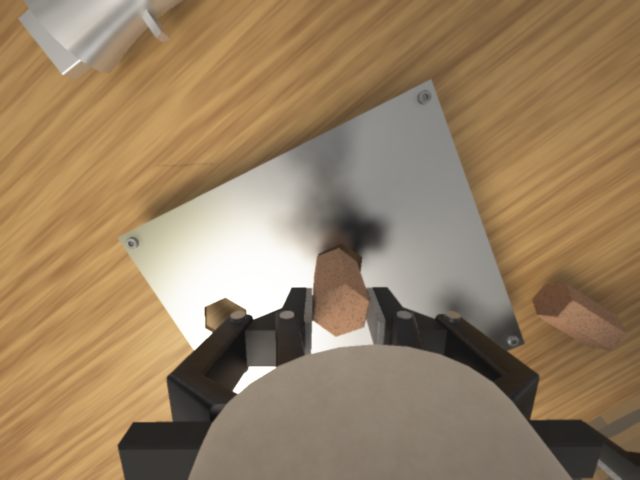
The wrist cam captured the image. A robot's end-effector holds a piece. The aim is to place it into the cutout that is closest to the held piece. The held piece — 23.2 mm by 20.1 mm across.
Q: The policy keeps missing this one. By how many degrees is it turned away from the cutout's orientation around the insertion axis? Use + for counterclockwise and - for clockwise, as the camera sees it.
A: -5°
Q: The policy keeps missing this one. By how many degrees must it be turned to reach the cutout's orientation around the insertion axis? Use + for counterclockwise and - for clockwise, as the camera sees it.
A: 5°
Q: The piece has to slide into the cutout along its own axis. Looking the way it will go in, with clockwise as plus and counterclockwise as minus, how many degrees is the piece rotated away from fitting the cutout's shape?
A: +5°
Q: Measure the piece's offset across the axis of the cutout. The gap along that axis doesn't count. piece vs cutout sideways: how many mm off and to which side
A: 2.2 mm, left
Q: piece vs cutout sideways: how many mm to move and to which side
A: 2.2 mm, right
